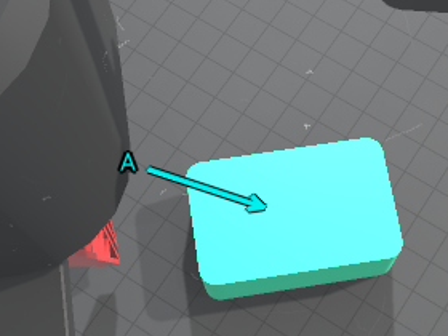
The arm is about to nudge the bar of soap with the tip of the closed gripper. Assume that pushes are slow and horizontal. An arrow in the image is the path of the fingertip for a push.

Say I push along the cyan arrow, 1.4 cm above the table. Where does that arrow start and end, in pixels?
From [149, 169] to [263, 207]

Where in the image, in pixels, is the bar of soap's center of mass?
[292, 220]

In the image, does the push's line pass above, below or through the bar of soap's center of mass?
Through it

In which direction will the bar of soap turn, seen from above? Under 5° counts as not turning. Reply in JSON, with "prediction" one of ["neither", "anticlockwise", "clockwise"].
{"prediction": "neither"}
